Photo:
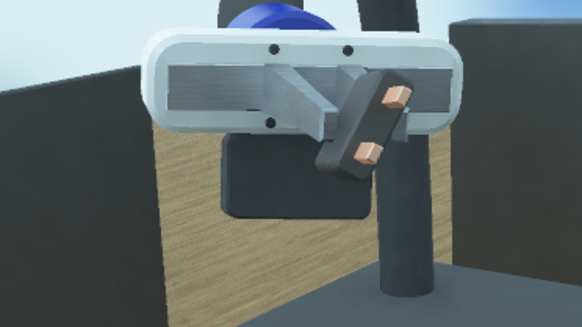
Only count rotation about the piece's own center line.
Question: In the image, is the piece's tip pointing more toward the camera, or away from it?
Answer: toward
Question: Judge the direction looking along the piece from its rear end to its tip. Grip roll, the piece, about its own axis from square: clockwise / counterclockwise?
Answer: counterclockwise
